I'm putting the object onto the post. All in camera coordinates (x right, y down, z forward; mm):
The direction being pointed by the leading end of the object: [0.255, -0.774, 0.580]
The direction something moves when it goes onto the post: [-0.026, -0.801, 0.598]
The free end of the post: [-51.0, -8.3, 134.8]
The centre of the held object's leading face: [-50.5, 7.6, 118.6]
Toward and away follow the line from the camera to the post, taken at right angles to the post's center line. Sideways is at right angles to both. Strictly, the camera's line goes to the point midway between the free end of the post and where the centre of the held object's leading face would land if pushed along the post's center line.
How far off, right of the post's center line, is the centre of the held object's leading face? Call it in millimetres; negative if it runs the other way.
-1.5
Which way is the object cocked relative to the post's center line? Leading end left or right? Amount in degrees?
15° right
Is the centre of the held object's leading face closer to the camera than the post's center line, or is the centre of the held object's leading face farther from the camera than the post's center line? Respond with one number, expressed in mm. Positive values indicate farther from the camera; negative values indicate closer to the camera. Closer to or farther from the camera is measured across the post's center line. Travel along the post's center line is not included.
-3.1
